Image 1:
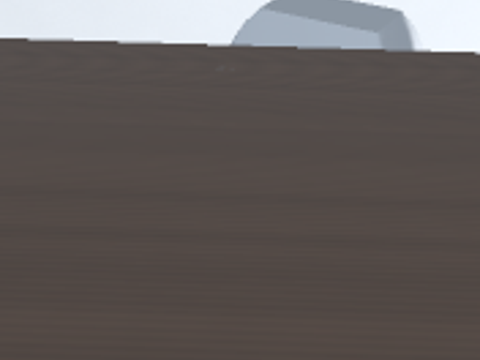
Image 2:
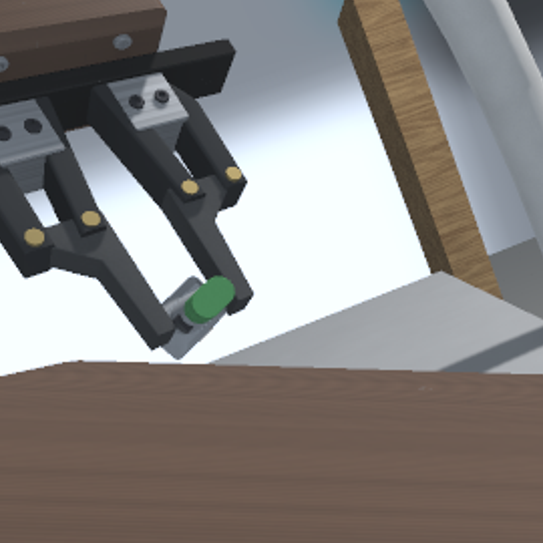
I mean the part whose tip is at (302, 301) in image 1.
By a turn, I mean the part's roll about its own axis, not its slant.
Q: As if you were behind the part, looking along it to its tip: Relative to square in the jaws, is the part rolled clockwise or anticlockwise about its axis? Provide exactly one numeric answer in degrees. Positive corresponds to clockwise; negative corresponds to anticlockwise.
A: 20

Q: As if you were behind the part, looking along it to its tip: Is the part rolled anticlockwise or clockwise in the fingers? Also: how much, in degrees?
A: 20 degrees clockwise

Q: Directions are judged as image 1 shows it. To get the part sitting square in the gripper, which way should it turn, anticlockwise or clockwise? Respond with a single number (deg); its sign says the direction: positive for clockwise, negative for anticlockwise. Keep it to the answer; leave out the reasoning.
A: -20
